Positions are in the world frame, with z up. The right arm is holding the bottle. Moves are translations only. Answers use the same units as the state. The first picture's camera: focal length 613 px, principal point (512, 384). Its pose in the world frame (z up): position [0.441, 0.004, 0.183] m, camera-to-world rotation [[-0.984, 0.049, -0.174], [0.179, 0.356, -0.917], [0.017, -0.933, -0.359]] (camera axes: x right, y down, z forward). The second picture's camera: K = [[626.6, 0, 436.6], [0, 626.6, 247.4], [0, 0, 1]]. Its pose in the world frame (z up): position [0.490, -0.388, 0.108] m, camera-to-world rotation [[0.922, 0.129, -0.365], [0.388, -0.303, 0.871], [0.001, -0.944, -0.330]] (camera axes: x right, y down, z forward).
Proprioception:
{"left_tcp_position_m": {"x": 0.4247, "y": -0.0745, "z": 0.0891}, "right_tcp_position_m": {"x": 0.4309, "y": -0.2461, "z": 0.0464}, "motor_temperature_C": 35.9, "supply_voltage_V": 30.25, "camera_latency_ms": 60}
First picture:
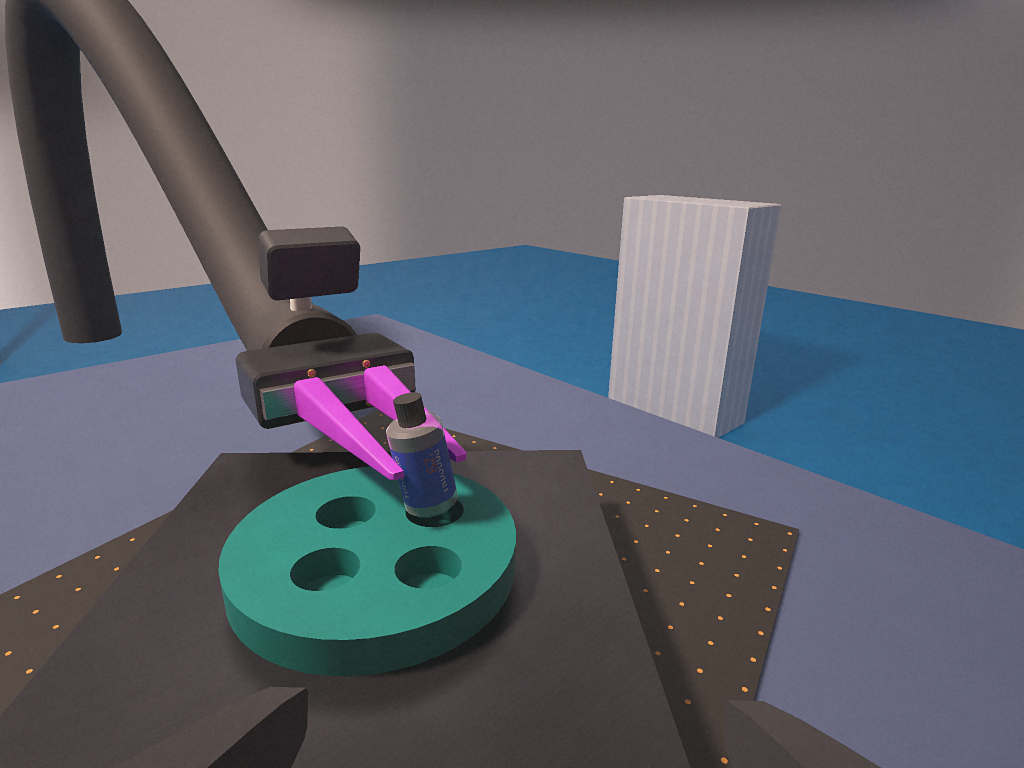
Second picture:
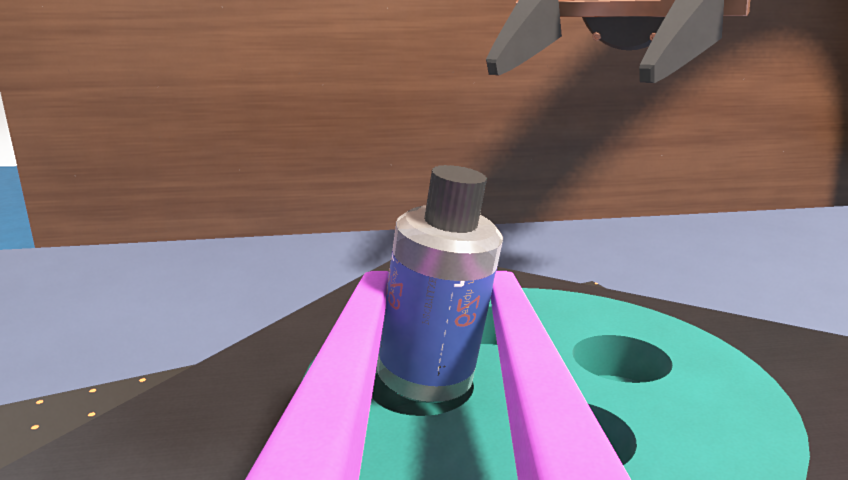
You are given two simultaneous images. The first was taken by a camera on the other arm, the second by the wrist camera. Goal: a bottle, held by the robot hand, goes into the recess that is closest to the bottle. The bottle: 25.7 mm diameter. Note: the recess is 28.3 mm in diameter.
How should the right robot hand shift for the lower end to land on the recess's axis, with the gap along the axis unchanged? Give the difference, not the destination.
{"x": -0.0009, "y": 0.0005, "z": 0.0000}

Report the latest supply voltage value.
30.25 V
